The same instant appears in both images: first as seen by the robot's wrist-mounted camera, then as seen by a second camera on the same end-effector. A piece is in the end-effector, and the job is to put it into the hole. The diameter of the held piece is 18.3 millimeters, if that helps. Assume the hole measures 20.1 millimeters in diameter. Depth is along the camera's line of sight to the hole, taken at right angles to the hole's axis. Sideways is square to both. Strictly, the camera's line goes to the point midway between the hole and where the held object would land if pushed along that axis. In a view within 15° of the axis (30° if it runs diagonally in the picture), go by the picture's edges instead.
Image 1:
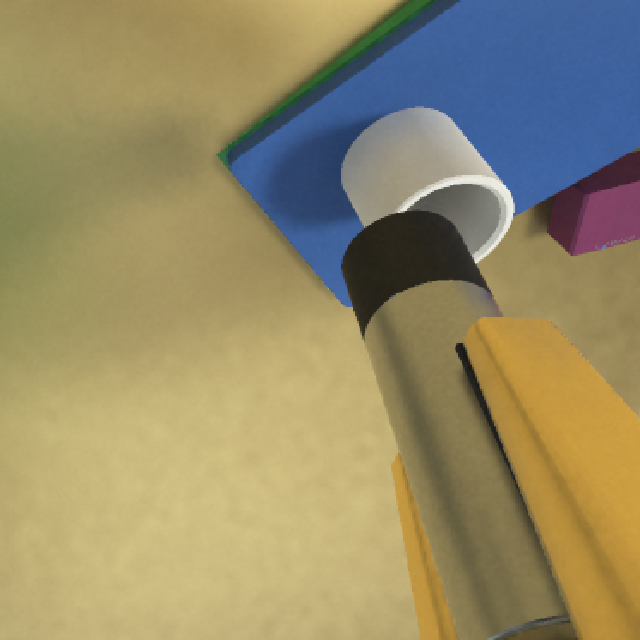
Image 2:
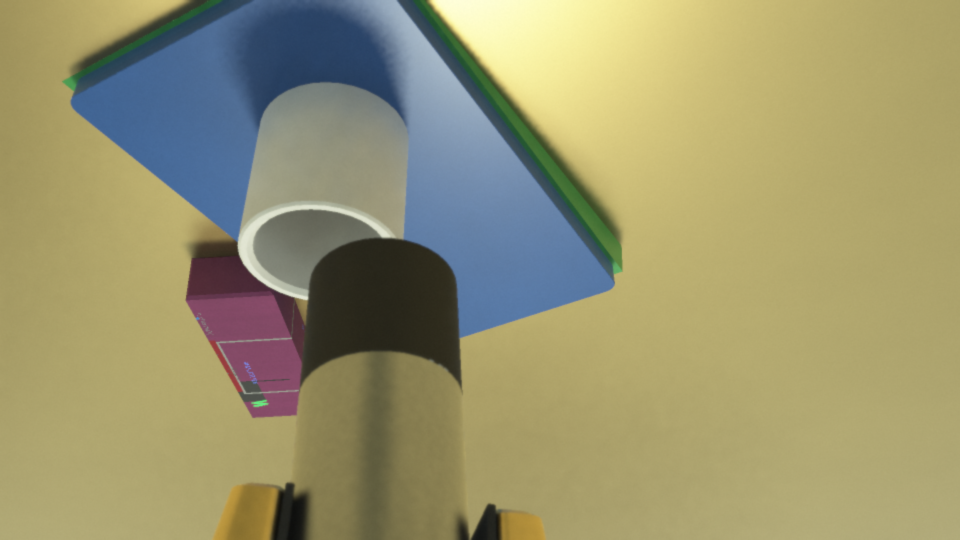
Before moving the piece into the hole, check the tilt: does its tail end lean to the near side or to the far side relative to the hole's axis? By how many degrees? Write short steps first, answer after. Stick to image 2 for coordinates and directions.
Leading end at (383, 286)
30 mm back along its center line: (379, 503)
If it were straight, that would be at (368, 516)
The difference has a component of 12.1 px to the near side
At about 3.85 px/mm, that's 12.1 / 3.85 = 3.1 mm
Its tail end leans asin(3.1 / 30) = 6° that way, so its leading end points to the far side
Answer: near side, 6°
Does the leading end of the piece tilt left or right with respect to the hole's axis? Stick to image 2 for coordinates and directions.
left
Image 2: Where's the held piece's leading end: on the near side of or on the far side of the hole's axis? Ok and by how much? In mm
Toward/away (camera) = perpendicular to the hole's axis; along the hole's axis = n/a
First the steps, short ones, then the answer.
Image 2: leading end at (383, 286), hole at (320, 256)
Image 1: leading end at (399, 257), hole at (446, 232)
Let g be the gap along the axis, d the offset away from image 2's camera, and s the offset to the right in image 2
s ≈ 8.8 mm
In image 2 it looks 2.8 mm out along the axis: 0.8 g + 0.61 d - 0.02 s = 2.8
In image 1 it looks -7.6 mm across the axis (right is positive): 0.77 d + 0.64 s = -7.6
Solving: g = 16.8 mm, d = -17.2 mm
Answer: near side, 17.2 mm
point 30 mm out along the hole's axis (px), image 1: (521, 346)
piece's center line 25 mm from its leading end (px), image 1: (446, 367)
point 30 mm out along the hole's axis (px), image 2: (298, 439)
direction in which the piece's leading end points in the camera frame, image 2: [-0.05, -0.73, 0.68]
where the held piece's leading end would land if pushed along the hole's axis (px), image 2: (390, 185)
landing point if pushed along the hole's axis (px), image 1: (366, 197)
